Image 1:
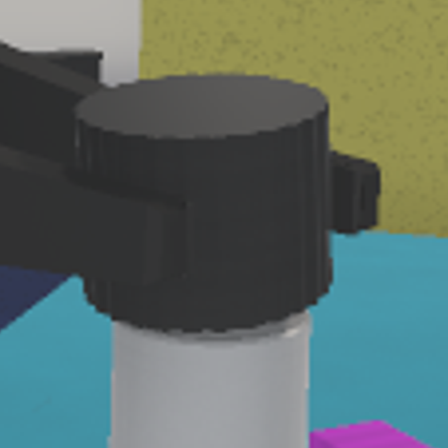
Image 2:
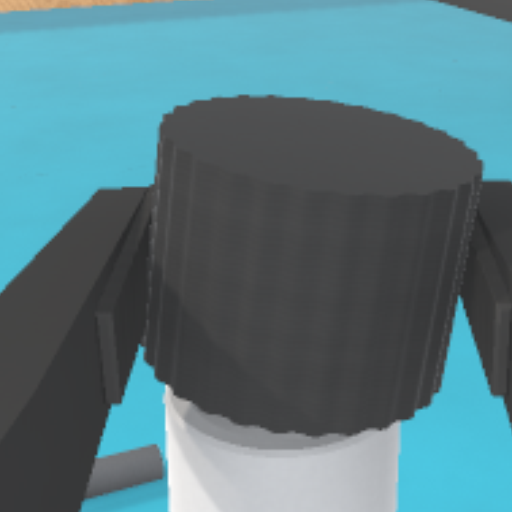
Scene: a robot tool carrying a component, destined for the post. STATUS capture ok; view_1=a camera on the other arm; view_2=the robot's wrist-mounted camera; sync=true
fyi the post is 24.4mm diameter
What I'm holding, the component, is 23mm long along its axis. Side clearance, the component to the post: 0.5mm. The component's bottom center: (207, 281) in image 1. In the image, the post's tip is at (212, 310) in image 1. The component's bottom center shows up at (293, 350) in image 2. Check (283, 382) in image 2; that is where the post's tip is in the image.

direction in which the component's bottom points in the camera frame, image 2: [-0.13, 0.94, 0.32]
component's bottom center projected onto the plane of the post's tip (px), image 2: (293, 382)
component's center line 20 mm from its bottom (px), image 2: (319, 165)
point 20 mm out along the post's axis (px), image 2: (283, 202)
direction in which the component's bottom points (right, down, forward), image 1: [0.02, 0.99, 0.16]
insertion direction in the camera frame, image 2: [-0.01, 0.94, 0.35]
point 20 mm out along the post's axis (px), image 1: (217, 150)
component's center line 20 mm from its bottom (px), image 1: (202, 124)
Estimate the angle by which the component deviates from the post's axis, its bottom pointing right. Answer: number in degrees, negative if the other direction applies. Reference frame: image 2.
-7
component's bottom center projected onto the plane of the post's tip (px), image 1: (207, 312)
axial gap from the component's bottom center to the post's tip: 4 mm
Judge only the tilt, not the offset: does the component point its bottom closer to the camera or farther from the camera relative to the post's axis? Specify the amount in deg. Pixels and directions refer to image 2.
closer, 1°
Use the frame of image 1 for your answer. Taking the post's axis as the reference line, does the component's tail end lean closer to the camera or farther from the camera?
closer
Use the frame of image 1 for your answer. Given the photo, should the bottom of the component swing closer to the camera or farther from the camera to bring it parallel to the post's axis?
closer
